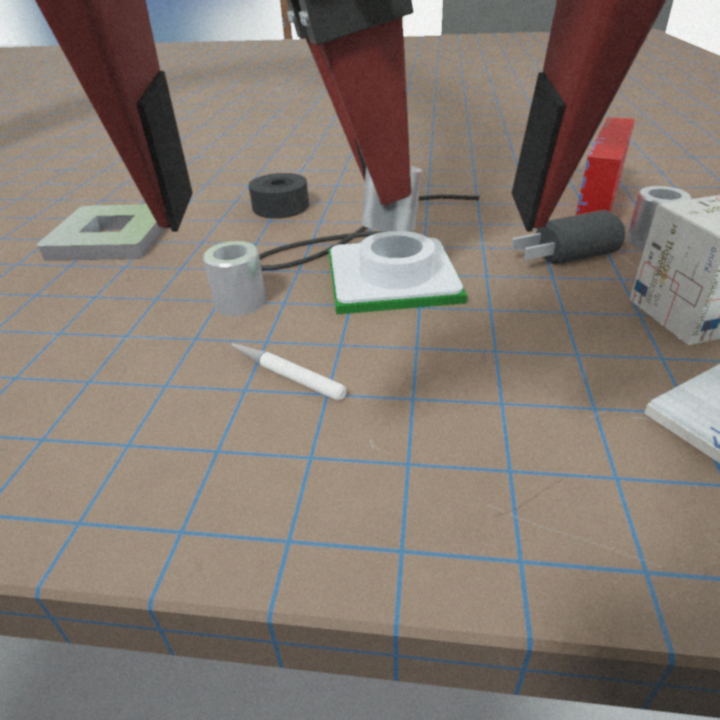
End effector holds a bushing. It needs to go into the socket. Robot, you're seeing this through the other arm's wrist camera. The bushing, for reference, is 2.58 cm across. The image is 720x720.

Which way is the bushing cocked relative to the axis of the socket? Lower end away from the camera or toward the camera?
Toward
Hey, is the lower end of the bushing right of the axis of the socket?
No
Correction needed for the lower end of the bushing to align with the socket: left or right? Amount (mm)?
4.2 mm right
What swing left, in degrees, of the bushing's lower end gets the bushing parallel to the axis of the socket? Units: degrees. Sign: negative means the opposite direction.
-6
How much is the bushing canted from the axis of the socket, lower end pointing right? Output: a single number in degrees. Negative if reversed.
-6
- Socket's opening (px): (396, 246)
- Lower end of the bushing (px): (388, 225)
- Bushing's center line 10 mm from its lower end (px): (390, 204)
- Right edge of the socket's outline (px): (423, 246)
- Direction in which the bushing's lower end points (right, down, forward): [-0.08, 0.91, 0.41]
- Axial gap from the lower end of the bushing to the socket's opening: 11.0 mm
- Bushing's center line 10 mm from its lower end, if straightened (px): (387, 205)
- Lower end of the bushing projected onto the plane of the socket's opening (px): (388, 246)
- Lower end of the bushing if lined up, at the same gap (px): (396, 225)
